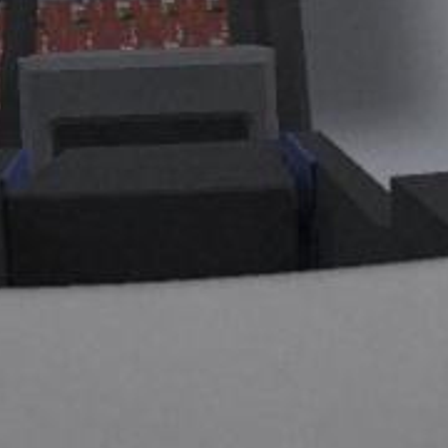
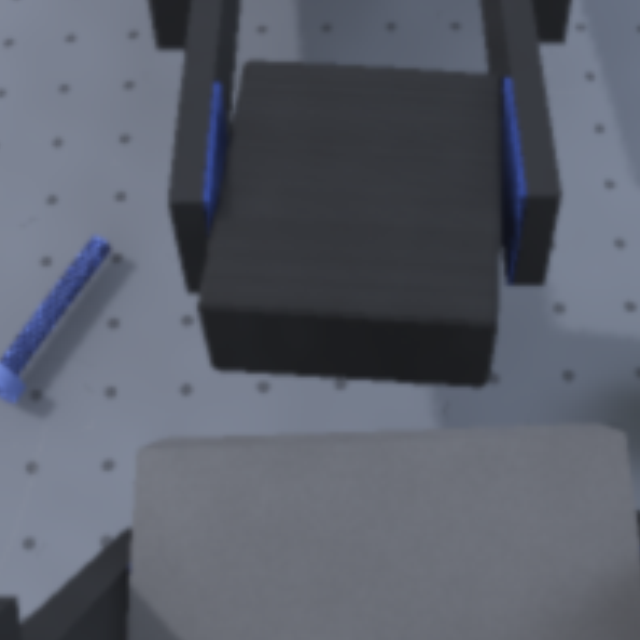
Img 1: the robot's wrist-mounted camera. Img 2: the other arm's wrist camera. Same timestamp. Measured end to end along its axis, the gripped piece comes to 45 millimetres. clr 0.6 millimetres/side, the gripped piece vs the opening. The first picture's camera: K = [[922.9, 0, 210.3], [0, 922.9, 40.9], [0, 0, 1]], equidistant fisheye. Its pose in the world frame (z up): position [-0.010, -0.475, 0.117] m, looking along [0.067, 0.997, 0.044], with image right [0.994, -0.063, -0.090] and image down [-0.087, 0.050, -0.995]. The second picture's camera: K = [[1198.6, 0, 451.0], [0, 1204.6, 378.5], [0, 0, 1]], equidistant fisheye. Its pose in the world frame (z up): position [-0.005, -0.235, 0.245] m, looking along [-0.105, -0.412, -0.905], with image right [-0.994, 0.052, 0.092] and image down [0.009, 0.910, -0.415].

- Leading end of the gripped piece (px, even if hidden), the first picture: (174, 191)
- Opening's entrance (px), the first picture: (151, 167)
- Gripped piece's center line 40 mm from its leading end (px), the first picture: (154, 245)
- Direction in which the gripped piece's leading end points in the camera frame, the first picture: [0.03, -0.03, 1.00]
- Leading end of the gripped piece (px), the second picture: (347, 349)
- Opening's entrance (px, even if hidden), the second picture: (382, 503)
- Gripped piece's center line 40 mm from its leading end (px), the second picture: (370, 126)
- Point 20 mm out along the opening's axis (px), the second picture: (377, 365)
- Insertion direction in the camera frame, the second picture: [0.06, 0.88, -0.48]
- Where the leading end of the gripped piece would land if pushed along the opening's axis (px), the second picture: (350, 507)
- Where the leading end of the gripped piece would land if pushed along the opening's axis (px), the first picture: (171, 171)
